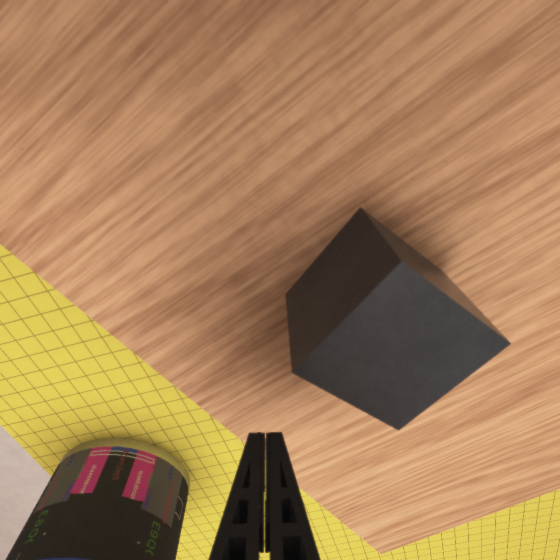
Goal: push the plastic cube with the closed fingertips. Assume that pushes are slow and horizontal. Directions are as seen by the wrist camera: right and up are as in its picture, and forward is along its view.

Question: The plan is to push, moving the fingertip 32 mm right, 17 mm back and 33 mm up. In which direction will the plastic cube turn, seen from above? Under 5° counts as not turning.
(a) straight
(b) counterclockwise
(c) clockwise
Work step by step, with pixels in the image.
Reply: The push goes from (265, 447) to (362, 370).
In the image, it goes mostly right.
The center of mass is at (378, 314). Projected to the push's height, it's at (394, 347).
The push's line passes through the center of mass.
Pushing right, through the center of mass, slides it with almost no turn.
Answer: a
